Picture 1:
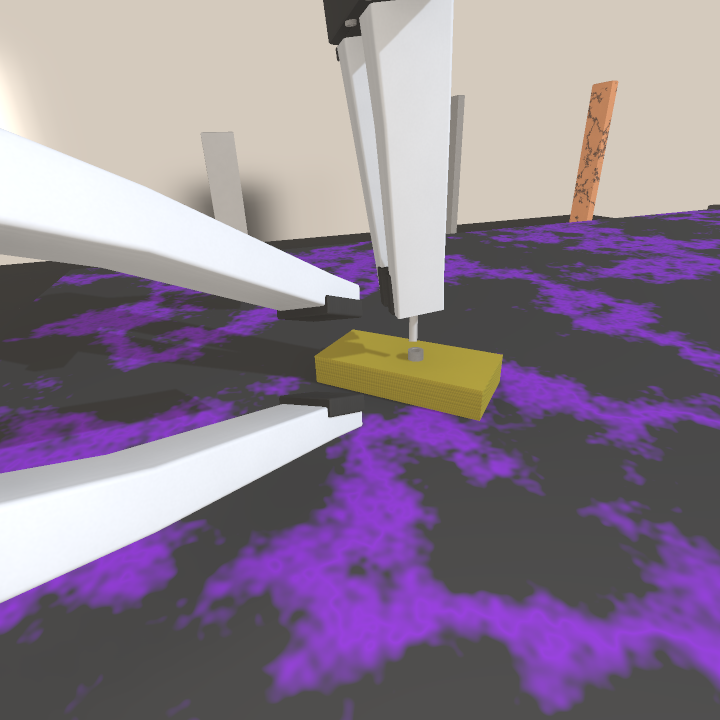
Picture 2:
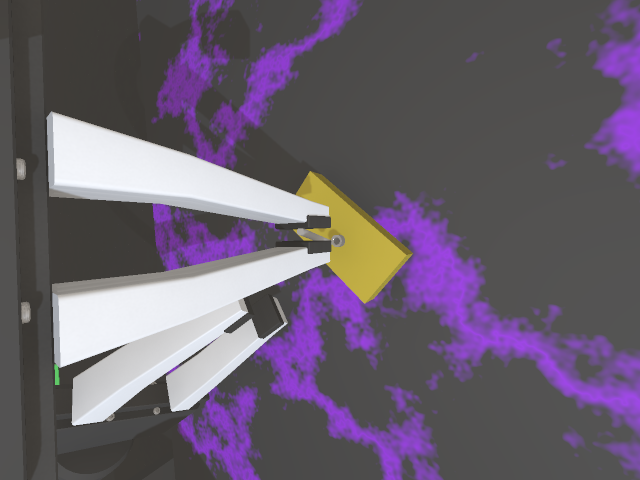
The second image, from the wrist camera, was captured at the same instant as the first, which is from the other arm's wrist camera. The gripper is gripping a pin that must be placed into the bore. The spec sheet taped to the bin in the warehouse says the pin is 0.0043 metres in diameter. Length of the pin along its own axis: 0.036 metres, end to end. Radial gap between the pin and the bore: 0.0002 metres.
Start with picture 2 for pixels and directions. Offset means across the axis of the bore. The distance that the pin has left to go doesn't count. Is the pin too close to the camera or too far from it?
Too far

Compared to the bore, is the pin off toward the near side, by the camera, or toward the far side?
Toward the far side, 2.2 mm.

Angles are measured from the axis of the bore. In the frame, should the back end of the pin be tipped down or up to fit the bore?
down

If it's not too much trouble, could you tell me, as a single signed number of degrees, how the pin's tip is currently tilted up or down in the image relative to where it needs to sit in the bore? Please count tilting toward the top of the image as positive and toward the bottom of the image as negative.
-12°

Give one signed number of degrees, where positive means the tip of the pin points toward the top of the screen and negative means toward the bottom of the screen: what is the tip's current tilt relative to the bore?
-12

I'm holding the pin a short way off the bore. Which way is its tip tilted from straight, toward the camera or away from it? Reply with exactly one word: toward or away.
away

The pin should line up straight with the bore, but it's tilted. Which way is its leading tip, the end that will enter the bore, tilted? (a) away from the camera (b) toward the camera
a

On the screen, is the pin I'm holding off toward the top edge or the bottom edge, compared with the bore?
bottom

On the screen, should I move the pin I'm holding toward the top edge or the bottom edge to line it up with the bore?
top
